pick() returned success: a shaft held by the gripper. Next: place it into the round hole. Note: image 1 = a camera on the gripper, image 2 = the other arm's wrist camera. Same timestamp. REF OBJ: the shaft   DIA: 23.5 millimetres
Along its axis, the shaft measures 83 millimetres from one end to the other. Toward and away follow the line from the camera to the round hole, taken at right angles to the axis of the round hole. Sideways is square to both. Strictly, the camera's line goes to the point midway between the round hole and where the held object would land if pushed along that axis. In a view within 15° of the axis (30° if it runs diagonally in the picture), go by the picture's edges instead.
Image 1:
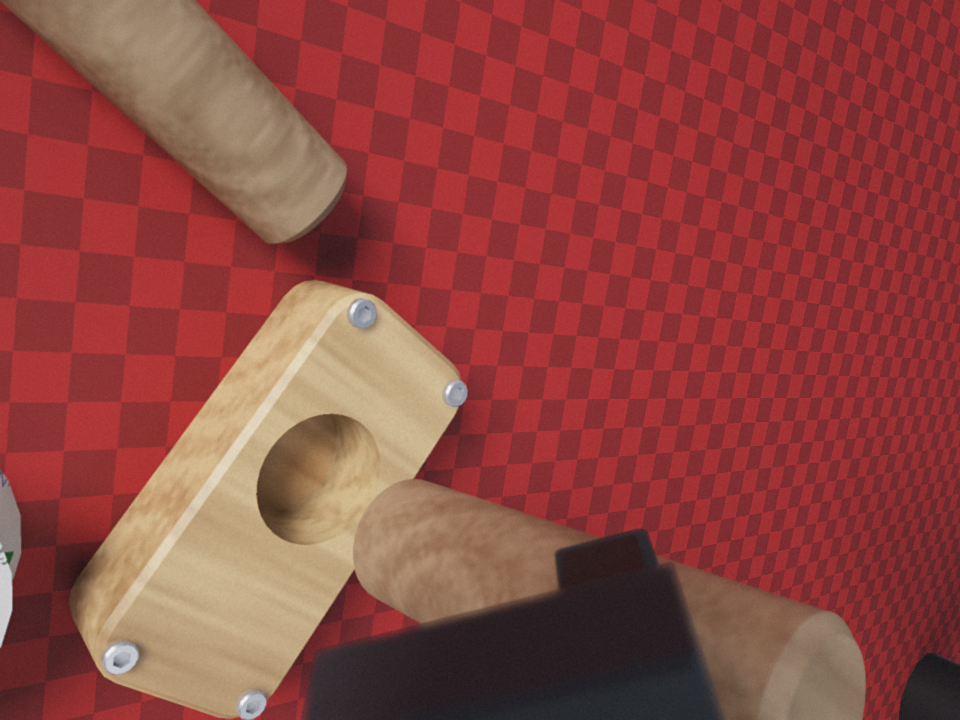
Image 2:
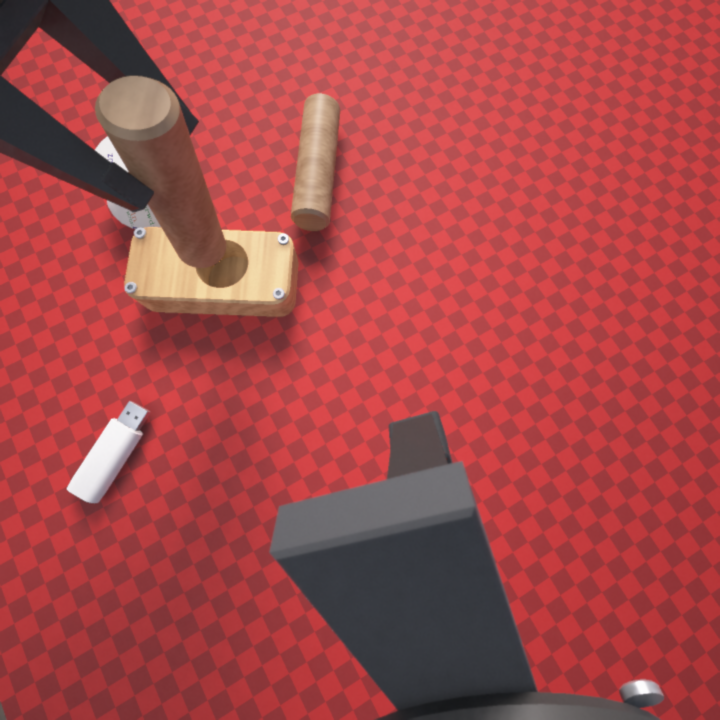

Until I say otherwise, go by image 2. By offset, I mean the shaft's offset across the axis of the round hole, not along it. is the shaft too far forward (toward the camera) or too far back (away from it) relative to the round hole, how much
too far forward, 3.1 mm

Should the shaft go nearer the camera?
No

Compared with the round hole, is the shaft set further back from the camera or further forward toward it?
Further forward

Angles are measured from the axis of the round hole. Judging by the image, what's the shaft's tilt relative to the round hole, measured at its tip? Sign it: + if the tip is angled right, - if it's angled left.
-7°

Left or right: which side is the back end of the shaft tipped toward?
Right

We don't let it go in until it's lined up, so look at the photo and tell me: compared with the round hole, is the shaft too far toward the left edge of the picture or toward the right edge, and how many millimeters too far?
Toward the left edge, 3.5 mm

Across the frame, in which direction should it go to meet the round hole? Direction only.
right
